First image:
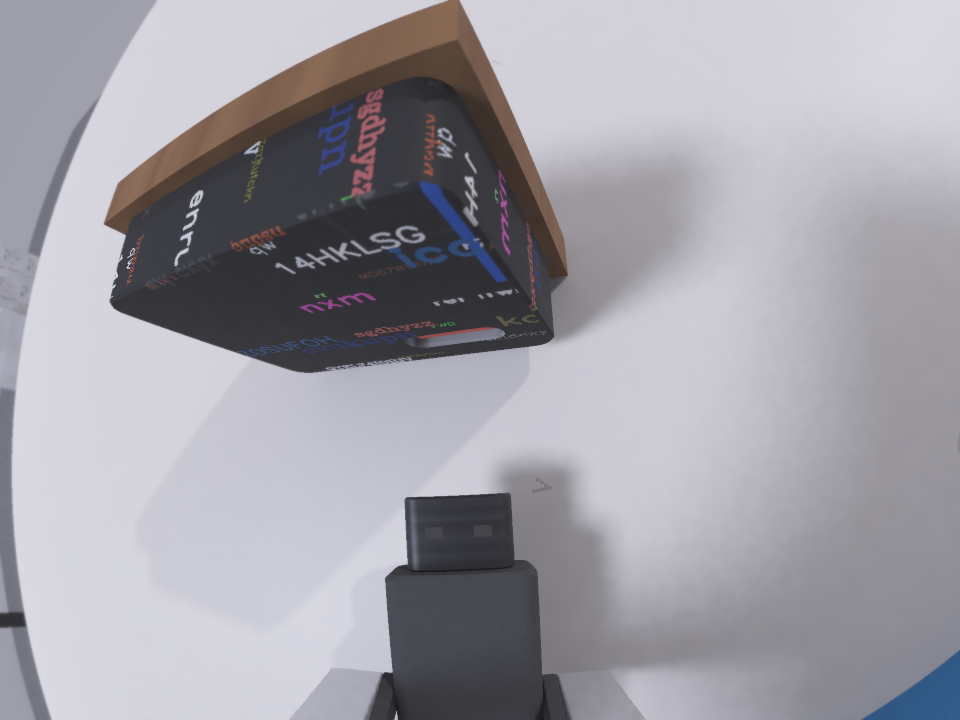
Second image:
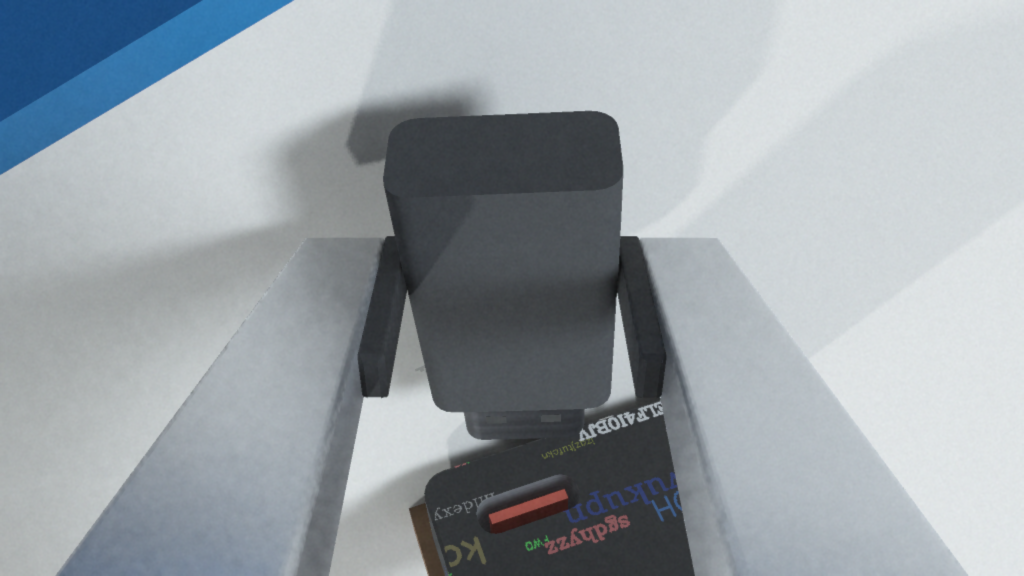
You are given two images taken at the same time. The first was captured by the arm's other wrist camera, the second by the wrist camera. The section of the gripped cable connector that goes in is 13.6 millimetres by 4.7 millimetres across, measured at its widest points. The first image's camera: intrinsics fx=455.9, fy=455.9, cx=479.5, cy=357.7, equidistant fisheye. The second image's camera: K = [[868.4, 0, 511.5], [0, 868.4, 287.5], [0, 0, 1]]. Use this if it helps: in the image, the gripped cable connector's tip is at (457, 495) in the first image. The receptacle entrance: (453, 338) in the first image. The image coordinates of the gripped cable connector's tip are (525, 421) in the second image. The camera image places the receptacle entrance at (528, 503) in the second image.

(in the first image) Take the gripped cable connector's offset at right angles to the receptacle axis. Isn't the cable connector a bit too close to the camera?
Yes

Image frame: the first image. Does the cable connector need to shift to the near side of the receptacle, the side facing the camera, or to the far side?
far

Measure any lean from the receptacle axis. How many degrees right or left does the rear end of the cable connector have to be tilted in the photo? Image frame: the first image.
2° left.

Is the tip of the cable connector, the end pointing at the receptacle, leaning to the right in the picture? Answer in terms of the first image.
No

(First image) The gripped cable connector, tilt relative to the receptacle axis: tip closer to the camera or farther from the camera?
farther

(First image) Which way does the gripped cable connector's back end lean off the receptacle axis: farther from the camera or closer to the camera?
closer

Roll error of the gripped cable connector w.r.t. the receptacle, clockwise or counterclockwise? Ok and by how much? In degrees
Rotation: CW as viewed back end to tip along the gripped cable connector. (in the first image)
clockwise, 20°
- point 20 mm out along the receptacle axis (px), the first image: (456, 486)
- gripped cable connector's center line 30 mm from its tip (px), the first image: (470, 707)
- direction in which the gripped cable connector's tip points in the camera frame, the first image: [-0.05, -0.96, 0.28]
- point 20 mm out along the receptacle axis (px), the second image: (526, 422)
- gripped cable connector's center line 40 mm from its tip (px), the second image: (503, 162)
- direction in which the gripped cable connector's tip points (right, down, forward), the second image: [0.05, 0.64, 0.77]
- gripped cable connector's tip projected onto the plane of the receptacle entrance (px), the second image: (527, 508)
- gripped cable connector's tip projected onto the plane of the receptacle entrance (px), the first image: (454, 336)
